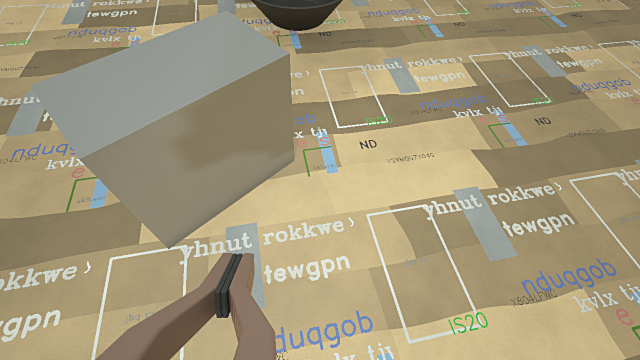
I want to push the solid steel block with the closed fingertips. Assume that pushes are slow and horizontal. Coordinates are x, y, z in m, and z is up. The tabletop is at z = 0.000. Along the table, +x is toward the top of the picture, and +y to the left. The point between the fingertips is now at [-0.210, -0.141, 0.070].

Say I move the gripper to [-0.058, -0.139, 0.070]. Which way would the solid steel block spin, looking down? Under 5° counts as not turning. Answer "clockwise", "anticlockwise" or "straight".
anticlockwise
